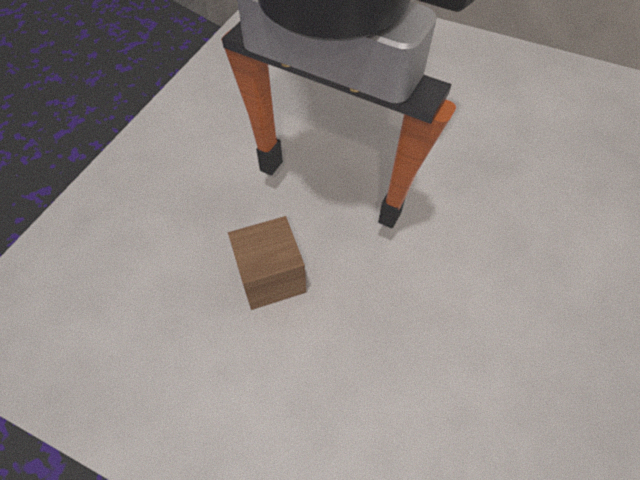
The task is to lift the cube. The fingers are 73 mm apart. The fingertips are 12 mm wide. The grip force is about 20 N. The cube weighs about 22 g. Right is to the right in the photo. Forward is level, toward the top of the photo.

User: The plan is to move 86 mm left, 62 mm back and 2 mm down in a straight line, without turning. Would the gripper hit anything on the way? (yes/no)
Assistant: yes
